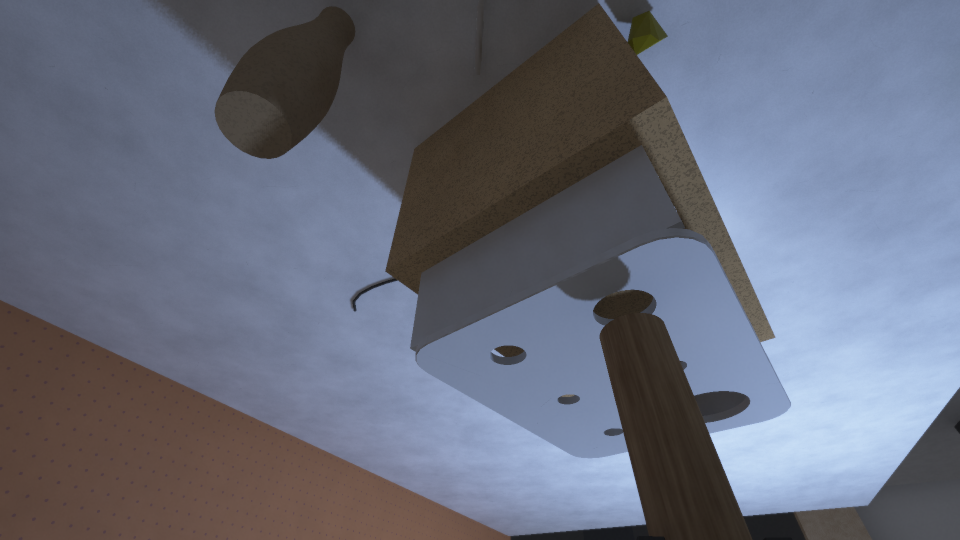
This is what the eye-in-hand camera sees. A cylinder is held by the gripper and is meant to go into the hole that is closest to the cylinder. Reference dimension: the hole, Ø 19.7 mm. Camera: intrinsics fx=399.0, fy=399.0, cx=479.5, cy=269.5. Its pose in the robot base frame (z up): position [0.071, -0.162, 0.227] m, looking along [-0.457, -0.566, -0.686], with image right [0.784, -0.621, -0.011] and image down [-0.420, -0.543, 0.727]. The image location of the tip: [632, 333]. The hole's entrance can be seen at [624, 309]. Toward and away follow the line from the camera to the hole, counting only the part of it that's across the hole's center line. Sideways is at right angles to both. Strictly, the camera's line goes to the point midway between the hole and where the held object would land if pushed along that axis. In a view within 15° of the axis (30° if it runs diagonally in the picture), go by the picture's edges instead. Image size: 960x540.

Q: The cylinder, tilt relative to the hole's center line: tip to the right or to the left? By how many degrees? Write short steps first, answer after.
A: Tip at [632, 333]
50 mm back along its center line: [694, 524]
If it were straight, that would be at [690, 527]
The difference has a component of 4.8 px to the right
At about 5.05 px/mm, that's 4.8 / 5.05 = 1.0 mm
Its tail end leans asin(1.0 / 50) = 1° that way, so its tip points to the left
Answer: 1° left
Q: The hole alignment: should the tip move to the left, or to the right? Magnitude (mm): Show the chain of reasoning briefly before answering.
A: Tip at [632, 333], hole at [624, 309]
Gap along the axis ≈ 9.7 mm
Pushed straight in, it lands at [624, 307]
Its miss has a component of 0.7 px to the right
Scale that way ≈ 3.3 px/mm
Offset = 0.7 / 3.3 = 0.2 mm
Answer: 0.2 mm left
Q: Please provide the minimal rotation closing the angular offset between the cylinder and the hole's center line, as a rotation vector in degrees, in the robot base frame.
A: [2, -2, 0]
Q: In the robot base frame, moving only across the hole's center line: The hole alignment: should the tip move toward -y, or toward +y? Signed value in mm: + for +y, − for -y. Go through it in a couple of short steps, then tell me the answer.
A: Move to the right ≈ -0.2 mm, along [0.97, -0.25, 0.00]
Move away from the viewer ≈ 0.9 mm, along [-0.25, -0.97, 0.00]
y: -0.2 × -0.25 + 0.9 × -0.97 = -0.8 mm
Answer: -0.8
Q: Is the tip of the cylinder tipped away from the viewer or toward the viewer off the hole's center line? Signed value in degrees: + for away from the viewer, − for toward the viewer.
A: 2
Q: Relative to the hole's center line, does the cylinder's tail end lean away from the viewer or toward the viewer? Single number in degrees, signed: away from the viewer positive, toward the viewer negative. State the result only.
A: -2
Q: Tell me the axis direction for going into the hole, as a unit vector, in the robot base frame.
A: [0.00, 0.00, -1.00]
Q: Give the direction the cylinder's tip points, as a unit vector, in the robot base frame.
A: [-0.03, -0.04, -1.00]
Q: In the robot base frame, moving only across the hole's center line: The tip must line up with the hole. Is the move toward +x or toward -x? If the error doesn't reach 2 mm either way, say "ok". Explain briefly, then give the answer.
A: Move to the right ≈ -0.2 mm, along [0.97, -0.25, 0.00]
Move away from the viewer ≈ 0.9 mm, along [-0.25, -0.97, 0.00]
x: -0.2 × 0.97 + 0.9 × -0.25 = -0.4 mm
Answer: ok
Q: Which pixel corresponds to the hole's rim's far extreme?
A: [629, 326]
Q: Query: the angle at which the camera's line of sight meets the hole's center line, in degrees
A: 55
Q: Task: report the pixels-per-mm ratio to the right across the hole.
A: 3.3
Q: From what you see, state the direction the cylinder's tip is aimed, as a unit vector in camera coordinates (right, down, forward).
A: [0.01, -0.70, 0.72]
